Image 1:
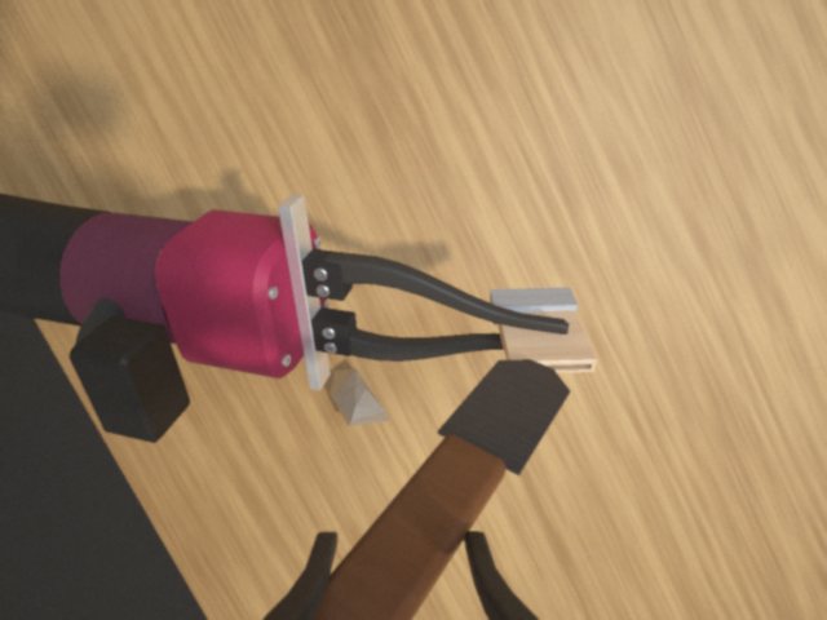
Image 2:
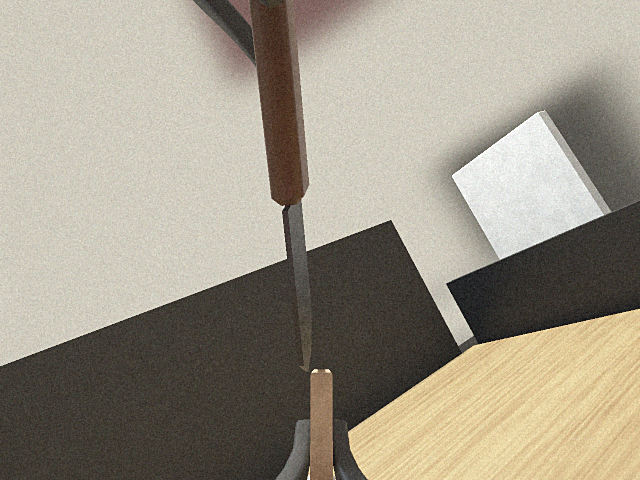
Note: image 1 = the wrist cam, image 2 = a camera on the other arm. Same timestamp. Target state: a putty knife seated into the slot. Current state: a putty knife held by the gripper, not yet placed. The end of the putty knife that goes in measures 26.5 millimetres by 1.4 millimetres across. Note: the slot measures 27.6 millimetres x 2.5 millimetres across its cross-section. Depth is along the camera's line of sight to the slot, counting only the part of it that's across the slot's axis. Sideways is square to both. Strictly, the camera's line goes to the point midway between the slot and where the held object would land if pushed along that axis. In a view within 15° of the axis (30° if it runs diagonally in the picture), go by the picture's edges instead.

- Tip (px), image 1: (541, 364)
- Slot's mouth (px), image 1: (553, 367)
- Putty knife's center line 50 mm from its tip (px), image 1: (476, 452)
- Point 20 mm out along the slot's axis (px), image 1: (566, 407)
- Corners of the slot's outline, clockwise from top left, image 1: (515, 366), (591, 364), (590, 369), (514, 371)
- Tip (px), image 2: (308, 362)
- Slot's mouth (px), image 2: (321, 371)
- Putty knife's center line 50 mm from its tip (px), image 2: (292, 198)
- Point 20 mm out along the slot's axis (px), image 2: (321, 305)
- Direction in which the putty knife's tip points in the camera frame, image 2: [0.08, 0.95, 0.29]
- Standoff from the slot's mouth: 2.6 mm
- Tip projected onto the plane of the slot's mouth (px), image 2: (308, 371)
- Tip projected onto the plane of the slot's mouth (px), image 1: (540, 359)
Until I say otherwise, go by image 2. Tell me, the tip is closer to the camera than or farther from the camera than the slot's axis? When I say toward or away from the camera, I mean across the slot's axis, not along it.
Closer
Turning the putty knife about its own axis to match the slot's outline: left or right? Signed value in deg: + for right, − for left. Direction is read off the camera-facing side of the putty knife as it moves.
+5
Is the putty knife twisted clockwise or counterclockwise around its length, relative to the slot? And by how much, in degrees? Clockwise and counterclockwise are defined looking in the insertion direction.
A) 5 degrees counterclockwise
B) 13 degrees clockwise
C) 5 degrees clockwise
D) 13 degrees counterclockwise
C
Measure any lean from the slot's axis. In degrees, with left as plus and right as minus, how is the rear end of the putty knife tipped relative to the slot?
+5°
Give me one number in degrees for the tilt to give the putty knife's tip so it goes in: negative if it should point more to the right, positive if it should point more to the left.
+5°
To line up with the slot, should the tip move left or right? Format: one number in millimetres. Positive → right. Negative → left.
+3.9
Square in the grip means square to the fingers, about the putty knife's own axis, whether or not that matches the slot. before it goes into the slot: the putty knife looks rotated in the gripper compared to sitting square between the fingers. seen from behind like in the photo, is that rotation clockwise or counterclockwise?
clockwise
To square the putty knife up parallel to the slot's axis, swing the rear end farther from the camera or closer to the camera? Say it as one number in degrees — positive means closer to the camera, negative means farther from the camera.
-34
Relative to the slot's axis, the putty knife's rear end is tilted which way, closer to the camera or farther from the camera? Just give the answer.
Closer
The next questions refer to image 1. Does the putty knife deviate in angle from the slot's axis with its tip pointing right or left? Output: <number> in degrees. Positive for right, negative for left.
+30
